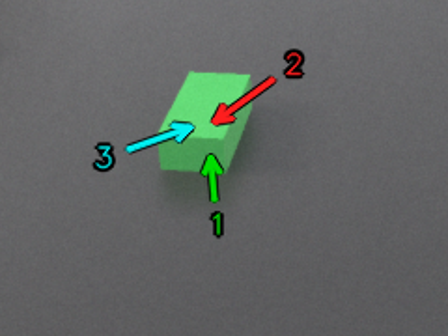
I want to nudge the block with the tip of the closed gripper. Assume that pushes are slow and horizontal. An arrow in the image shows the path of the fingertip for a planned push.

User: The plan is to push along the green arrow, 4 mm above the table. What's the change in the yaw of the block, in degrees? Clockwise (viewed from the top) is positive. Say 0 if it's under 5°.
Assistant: 0
